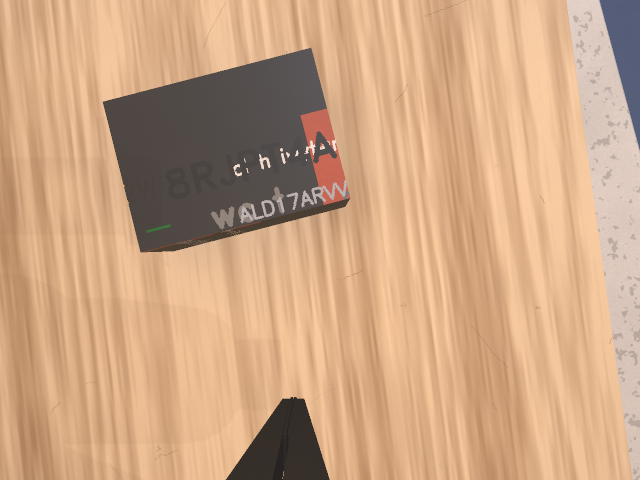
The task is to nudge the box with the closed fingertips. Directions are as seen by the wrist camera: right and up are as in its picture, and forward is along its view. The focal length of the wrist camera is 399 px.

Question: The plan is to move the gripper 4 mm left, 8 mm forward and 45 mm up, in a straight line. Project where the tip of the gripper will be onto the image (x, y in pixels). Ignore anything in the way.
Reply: (285, 274)

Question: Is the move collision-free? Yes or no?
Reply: Yes

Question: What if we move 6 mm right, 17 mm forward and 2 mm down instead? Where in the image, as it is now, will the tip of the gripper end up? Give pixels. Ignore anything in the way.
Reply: (313, 399)

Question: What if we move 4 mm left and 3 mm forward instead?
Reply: (282, 407)

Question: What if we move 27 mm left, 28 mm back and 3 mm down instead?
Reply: (183, 471)
